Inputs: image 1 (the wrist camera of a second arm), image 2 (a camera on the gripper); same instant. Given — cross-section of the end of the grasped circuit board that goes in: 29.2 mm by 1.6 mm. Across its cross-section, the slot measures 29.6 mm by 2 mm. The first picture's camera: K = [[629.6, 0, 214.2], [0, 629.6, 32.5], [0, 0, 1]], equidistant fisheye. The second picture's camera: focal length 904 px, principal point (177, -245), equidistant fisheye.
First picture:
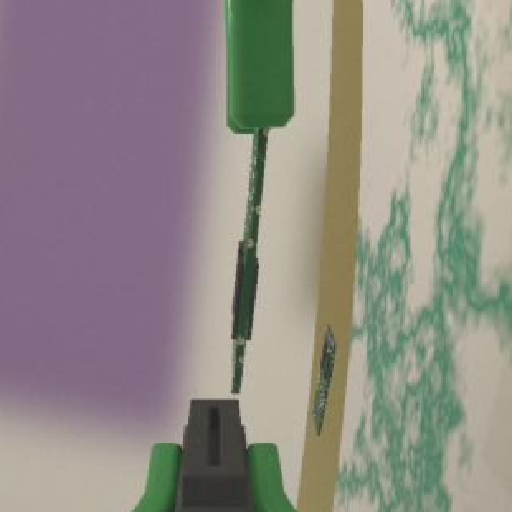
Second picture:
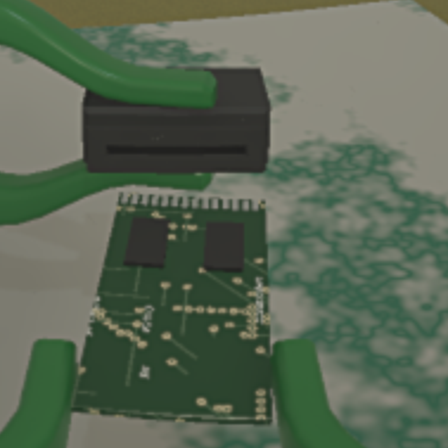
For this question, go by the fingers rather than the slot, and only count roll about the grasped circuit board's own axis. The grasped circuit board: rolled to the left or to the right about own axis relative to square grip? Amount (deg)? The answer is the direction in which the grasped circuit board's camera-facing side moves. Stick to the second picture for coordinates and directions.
Right, 2°

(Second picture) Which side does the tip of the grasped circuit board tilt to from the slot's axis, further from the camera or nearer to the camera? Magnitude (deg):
Nearer, 5°

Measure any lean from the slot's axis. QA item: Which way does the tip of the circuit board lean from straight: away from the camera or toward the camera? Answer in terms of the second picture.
The tip leans 5° toward the camera.

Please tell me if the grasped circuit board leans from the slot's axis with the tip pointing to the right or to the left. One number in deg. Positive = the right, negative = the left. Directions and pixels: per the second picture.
4

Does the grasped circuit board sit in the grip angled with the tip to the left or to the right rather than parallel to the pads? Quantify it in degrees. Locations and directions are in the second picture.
Right, 4°

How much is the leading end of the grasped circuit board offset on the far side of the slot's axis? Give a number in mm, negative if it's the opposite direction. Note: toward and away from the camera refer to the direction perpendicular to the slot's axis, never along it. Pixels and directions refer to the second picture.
4.4

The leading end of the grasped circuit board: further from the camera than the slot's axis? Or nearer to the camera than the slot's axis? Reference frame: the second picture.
Further

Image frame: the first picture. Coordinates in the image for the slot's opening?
(214, 432)

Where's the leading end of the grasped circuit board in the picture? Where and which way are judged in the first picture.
(235, 364)

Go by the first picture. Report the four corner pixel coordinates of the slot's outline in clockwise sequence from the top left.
(210, 405), (219, 405), (220, 464), (209, 464)

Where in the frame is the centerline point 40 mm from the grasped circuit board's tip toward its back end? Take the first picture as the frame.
(255, 177)

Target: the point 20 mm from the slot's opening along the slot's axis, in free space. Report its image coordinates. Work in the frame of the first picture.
(214, 344)

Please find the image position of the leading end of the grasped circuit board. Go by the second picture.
(192, 199)

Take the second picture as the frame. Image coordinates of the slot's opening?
(176, 151)

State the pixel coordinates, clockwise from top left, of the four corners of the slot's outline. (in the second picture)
(107, 146), (245, 146), (245, 154), (107, 154)

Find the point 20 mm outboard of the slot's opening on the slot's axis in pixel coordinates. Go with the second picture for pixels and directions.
(176, 194)

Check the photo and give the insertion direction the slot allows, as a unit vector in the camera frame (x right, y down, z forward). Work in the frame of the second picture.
[0.00, 0.00, 1.00]

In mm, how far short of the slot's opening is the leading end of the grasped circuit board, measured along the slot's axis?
14.4 mm

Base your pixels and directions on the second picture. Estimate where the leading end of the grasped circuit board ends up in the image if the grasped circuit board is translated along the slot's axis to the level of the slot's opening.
(191, 169)

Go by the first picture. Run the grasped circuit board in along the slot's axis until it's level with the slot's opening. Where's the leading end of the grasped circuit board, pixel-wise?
(235, 426)

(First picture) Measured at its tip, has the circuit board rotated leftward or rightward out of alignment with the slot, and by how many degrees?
Leftward, 5°

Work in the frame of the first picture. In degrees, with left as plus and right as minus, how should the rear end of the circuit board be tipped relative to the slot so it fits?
+5°

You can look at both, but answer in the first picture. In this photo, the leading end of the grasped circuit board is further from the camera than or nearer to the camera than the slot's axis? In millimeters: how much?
Further, 3.3 mm

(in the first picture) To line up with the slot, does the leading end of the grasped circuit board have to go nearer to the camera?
Yes
